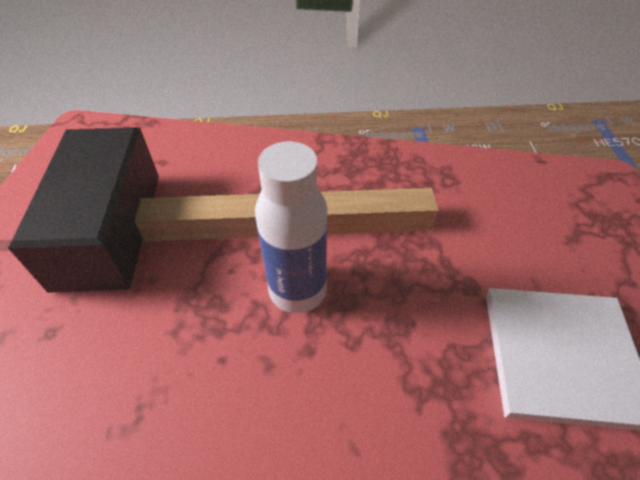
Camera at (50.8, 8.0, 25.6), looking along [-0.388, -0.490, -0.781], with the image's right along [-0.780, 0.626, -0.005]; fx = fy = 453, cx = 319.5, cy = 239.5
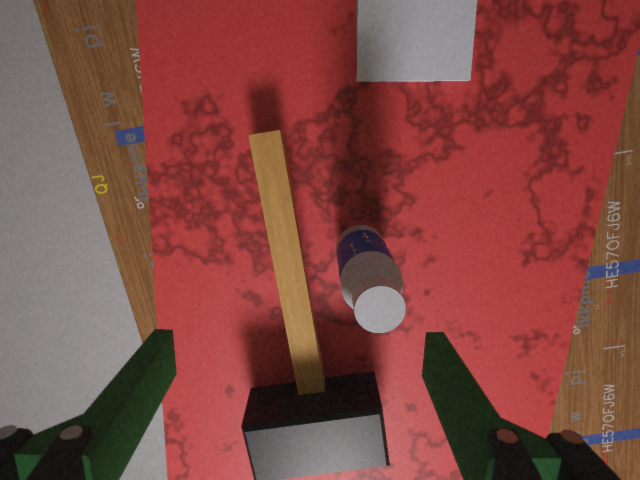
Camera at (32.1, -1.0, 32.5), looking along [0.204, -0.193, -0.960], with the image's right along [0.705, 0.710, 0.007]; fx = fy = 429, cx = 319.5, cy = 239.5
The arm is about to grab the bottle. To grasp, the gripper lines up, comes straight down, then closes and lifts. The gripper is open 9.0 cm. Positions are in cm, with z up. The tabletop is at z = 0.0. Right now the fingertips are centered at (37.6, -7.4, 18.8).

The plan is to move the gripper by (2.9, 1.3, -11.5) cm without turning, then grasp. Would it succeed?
Yes

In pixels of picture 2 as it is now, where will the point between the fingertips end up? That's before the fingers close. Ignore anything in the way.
(354, 271)

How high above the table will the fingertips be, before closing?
7.3 cm
